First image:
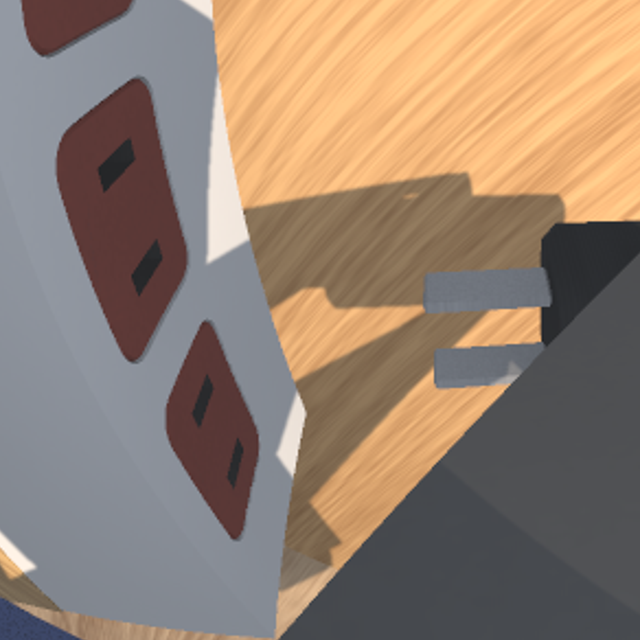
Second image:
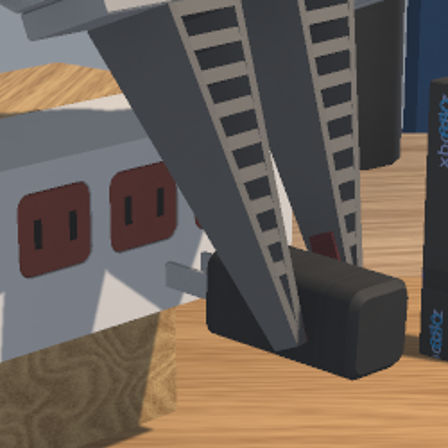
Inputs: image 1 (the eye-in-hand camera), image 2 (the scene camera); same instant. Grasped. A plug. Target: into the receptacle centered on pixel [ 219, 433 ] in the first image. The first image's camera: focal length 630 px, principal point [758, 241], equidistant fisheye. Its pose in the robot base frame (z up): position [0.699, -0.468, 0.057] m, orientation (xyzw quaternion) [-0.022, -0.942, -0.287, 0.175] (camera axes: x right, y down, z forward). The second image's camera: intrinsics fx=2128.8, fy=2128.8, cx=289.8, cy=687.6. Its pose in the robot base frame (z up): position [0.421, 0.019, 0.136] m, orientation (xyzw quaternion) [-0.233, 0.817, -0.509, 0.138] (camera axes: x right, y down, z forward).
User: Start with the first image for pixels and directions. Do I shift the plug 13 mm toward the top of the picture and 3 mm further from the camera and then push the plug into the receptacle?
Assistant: Not yet. That move goes the wrong way. Swing the plug's back end 3 deg nearer to the camera, pivoting on its tip. Move the plug 13 mm toward the bottom of the picture and 3 mm further from the camera. Then guide it straight in.
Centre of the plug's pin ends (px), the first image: [428, 332]
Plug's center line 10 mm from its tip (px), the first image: [503, 328]
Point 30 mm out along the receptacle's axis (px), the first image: [415, 430]
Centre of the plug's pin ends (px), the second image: [184, 268]
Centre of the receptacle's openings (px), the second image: [55, 229]
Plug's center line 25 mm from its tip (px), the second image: [259, 292]
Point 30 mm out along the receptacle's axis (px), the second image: [143, 250]
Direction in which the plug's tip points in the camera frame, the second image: [-0.76, -0.34, 0.55]
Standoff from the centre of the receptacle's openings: 33 mm
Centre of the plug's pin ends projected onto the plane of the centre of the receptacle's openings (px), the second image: [87, 245]
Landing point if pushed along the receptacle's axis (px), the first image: [203, 338]
